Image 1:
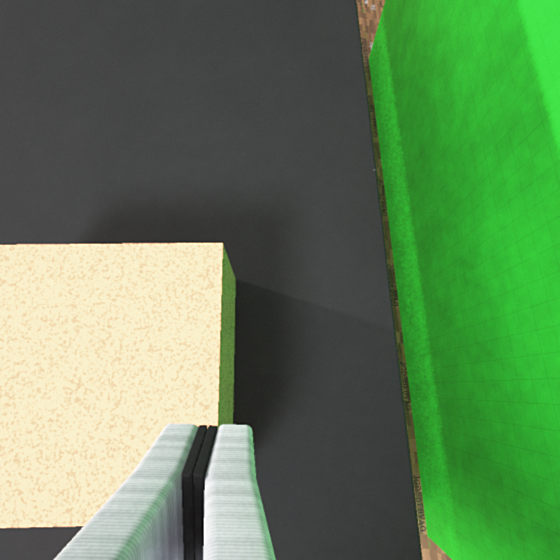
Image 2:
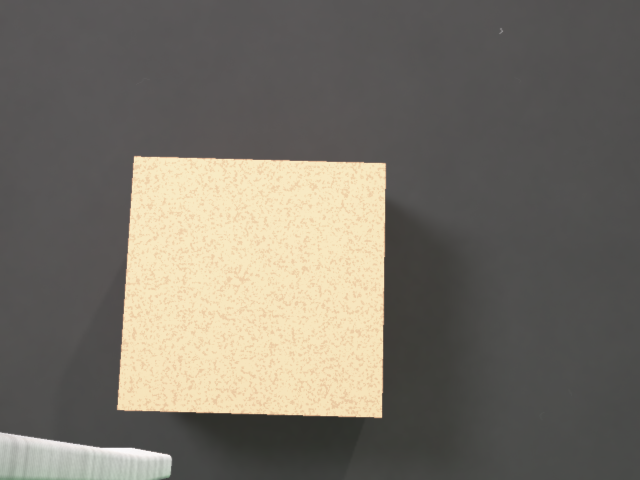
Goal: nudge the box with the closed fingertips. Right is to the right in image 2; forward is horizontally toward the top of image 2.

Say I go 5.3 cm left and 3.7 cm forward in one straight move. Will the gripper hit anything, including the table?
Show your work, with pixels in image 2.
Path of the gripper's tip: (146, 479) to (18, 384)
Height above the table: 18.4 cm to 18.4 cm
Nothing is in the way.
Answer: No.
